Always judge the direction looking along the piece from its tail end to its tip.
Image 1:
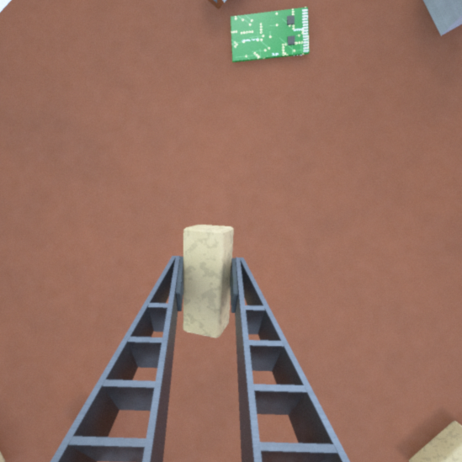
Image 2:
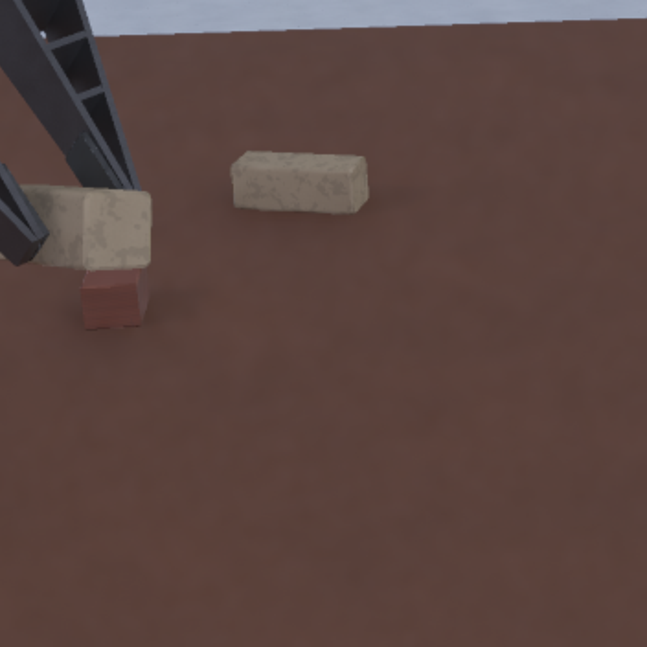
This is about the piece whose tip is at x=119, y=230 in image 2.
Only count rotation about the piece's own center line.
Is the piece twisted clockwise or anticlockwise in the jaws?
anticlockwise
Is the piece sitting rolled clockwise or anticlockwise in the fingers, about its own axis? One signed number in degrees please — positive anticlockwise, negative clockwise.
20
